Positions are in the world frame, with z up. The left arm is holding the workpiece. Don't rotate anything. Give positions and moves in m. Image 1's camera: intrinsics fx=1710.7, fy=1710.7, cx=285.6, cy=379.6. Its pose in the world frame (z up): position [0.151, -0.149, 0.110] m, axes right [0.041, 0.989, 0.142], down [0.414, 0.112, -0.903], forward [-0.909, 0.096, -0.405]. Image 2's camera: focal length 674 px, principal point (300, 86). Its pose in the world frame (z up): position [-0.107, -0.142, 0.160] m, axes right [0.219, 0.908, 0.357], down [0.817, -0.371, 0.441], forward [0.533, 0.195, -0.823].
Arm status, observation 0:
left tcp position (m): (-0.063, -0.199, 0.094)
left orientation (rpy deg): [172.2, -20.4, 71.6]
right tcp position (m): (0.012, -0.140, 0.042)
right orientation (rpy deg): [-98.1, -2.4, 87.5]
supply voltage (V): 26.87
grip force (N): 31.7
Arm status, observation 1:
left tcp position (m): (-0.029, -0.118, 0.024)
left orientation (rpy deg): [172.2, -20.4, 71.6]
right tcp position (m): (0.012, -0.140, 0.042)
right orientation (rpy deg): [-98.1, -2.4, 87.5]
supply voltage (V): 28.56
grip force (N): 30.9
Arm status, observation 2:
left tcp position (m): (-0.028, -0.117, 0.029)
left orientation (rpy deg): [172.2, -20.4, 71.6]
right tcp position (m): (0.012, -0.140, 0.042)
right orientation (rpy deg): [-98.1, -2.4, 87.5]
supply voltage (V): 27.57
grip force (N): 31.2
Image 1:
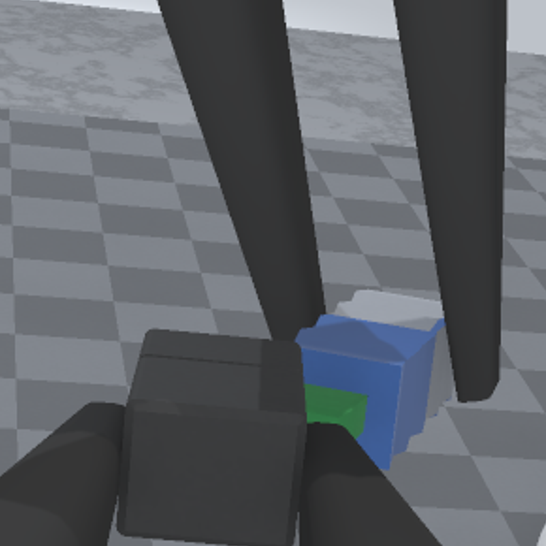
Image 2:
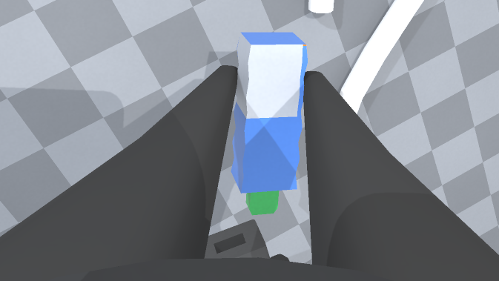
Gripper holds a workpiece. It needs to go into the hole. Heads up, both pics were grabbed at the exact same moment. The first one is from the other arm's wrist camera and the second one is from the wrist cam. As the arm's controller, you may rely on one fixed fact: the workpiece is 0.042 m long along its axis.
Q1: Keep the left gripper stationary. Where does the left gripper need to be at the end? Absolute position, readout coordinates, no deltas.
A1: (-0.028, -0.117, 0.029)
